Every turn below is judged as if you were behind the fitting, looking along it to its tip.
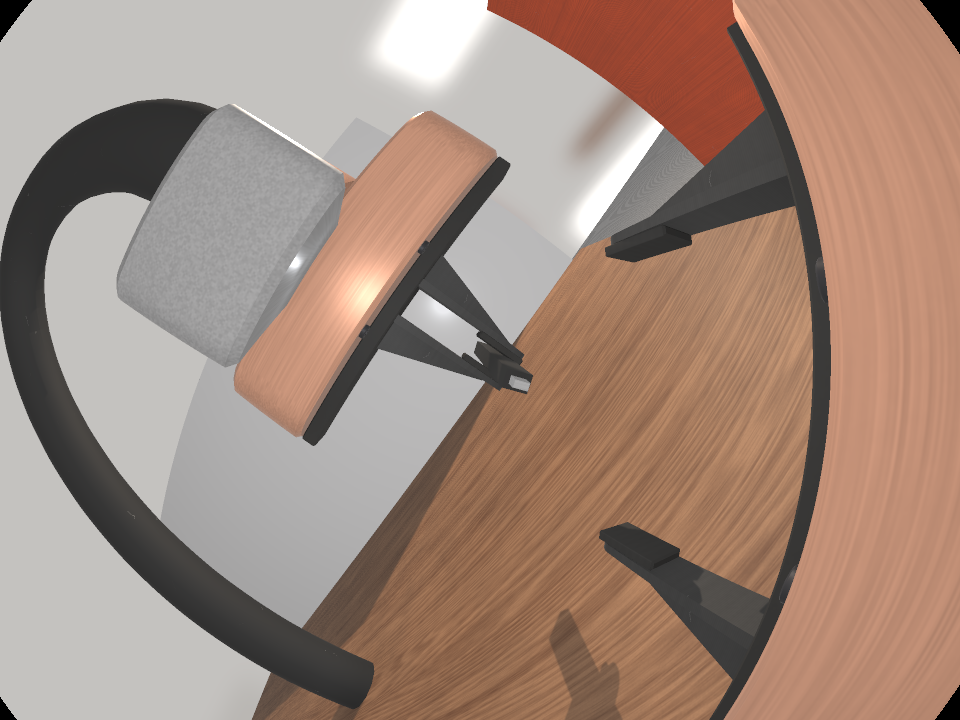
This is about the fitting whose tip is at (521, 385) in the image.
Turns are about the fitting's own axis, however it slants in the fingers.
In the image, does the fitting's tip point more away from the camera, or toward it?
Toward
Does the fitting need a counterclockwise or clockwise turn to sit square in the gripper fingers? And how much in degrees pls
Counterclockwise, 19°
